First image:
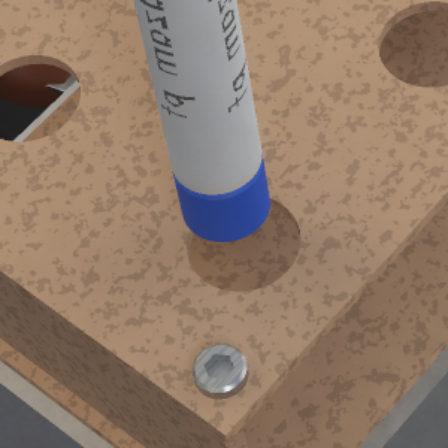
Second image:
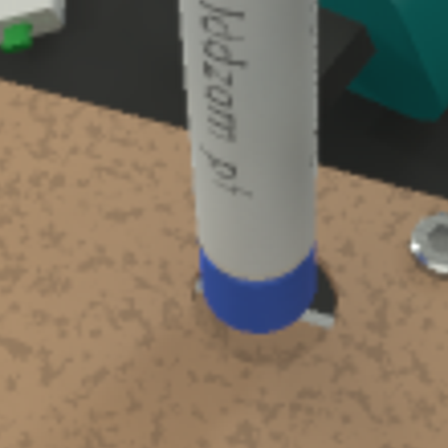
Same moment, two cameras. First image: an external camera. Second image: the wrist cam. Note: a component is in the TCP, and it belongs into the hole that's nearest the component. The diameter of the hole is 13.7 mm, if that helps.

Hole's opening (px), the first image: [243, 242]
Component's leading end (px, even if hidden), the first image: [226, 210]
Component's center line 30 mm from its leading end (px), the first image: [194, 46]
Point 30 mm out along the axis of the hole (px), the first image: [208, 92]
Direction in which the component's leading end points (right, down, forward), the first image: [0.10, 0.62, 0.78]
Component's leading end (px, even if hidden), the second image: [259, 285]
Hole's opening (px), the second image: [264, 296]
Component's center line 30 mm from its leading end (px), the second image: [252, 97]
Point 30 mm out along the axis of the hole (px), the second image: [273, 114]
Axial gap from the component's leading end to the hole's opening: 5 mm
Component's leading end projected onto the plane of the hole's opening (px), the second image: [257, 312]
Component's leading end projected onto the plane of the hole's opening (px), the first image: [232, 233]

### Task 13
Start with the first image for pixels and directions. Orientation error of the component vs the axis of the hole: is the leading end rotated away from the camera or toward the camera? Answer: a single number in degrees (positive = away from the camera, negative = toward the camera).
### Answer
-2

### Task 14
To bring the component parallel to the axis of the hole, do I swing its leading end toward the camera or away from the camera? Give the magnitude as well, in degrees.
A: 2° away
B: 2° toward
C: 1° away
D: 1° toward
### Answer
A

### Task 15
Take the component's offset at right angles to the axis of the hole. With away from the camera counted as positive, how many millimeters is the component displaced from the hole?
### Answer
2 mm

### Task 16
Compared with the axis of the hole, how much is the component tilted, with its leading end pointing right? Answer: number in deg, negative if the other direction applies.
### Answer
-1

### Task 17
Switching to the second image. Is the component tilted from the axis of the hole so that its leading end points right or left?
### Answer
Right

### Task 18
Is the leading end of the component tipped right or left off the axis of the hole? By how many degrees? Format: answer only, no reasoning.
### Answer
Right, 2°
